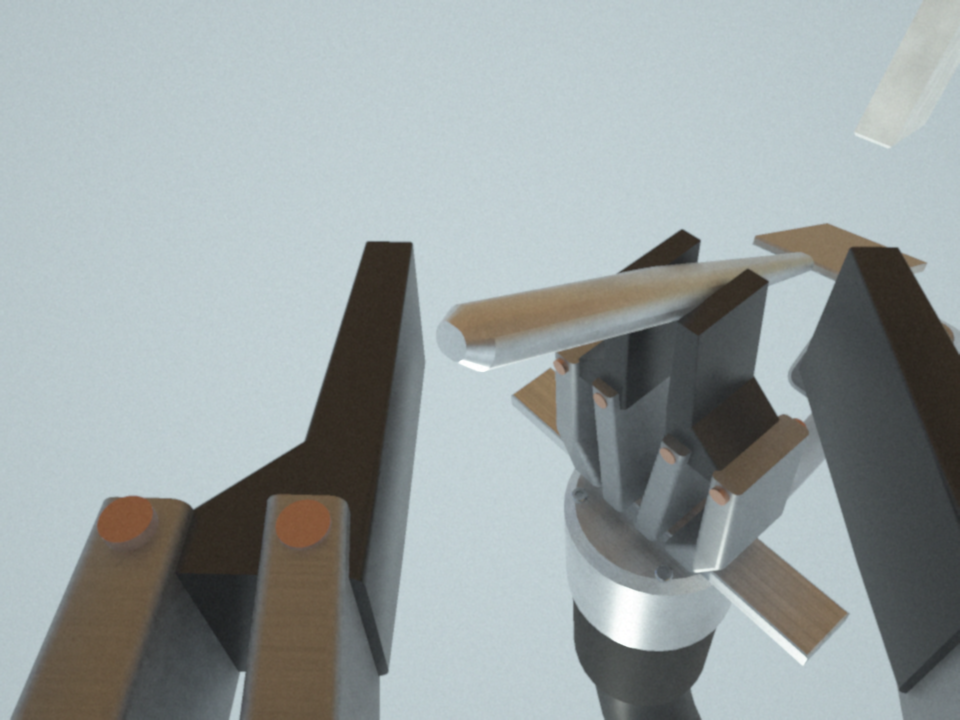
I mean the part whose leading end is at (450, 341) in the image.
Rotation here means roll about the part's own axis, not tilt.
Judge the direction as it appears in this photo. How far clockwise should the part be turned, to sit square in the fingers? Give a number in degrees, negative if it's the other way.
6
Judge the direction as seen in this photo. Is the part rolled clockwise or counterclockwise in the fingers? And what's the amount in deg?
Counterclockwise, 6°
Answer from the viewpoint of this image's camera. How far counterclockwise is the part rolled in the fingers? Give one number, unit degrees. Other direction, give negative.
6
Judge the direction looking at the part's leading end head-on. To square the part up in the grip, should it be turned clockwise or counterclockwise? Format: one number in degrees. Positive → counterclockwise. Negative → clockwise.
-6
